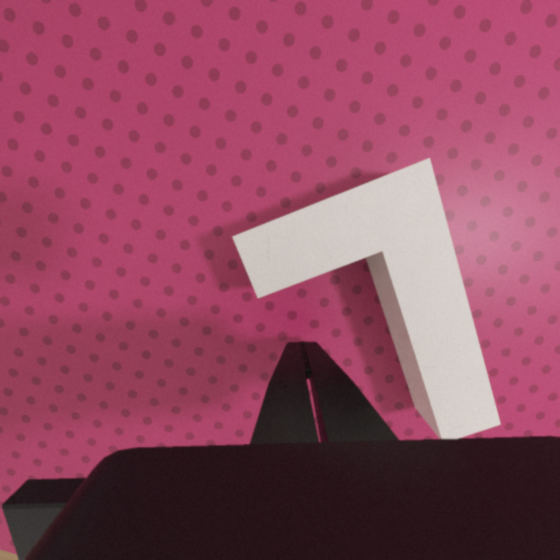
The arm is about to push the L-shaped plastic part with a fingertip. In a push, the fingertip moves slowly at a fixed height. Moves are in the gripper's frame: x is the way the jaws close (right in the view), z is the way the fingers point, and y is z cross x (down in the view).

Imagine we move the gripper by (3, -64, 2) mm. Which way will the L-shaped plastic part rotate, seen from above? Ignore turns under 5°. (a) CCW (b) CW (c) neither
b
